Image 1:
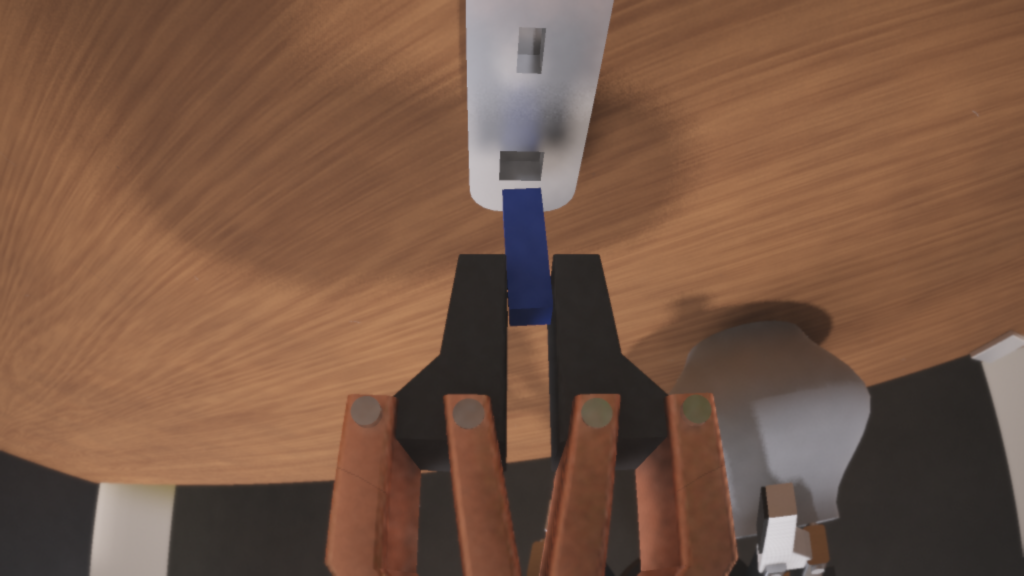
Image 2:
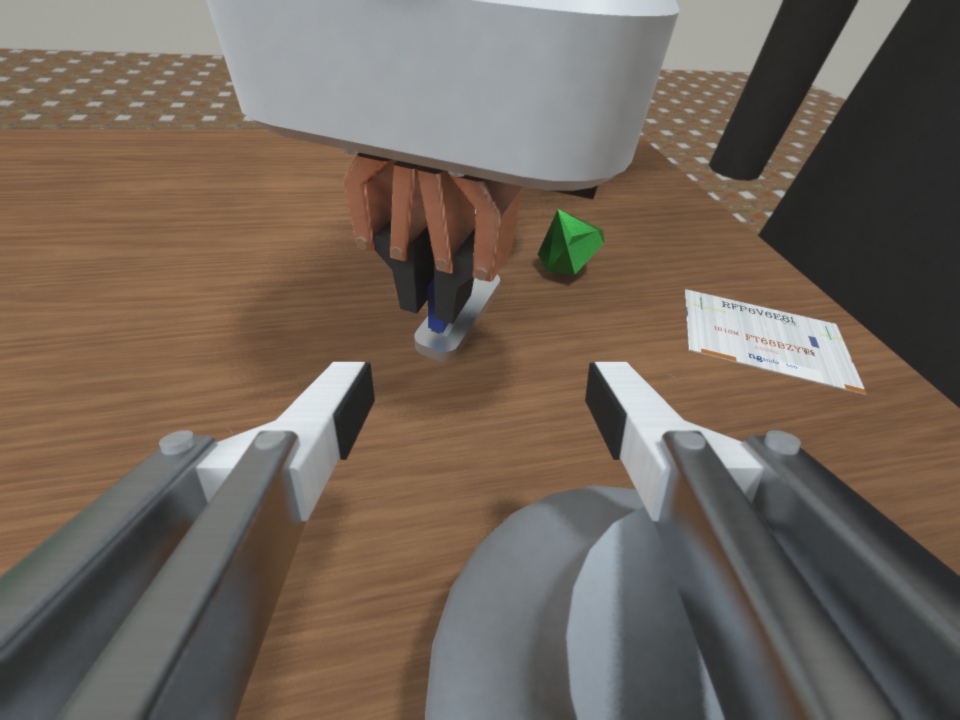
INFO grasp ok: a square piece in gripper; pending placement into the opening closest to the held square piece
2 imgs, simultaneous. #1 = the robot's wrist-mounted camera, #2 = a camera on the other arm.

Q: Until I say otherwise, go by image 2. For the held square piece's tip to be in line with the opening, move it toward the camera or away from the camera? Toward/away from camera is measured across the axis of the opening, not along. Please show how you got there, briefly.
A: Image 2: leading end at [438, 325], opening at [442, 328]
Image 1: leading end at [521, 200], opening at [521, 166]
Let g be the gap along the axis, d the offset away from image 2's camera, and s the offset to the right in image 2
s ≈ -1.7 mm
In image 2 it looks 1.4 mm out along the axis: 0.72 g + 0.69 d = 1.4
In image 1 it looks 6.9 mm out along the axis: 0.73 g - 0.64 d - 0.25 s = 6.9
Solving: g = 5.6 mm, d = -3.8 mm
=> away
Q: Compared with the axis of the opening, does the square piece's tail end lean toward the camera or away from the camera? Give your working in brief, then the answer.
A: Leading end at [438, 325]
10 mm back along its center line: [439, 310]
If it were straight, that would be at [438, 309]
The difference has a component of 0.9 px toward the camera
At about 1.44 px/mm, that's 0.9 / 1.44 = 0.6 mm
Its tail end leans asin(0.6 / 10) = 3° that way, so its leading end points away from the camera
=> toward
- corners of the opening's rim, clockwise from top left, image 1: [500, 150], [544, 151], [540, 181], [498, 180]
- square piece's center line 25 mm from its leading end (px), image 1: [530, 312]
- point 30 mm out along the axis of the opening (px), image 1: [525, 294]
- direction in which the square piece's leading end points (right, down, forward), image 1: [-0.06, -0.89, 0.45]
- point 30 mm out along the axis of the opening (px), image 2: [442, 279]
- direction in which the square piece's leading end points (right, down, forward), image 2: [-0.09, 0.61, 0.79]
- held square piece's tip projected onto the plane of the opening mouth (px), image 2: [438, 333]
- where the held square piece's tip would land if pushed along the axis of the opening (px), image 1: [520, 179]
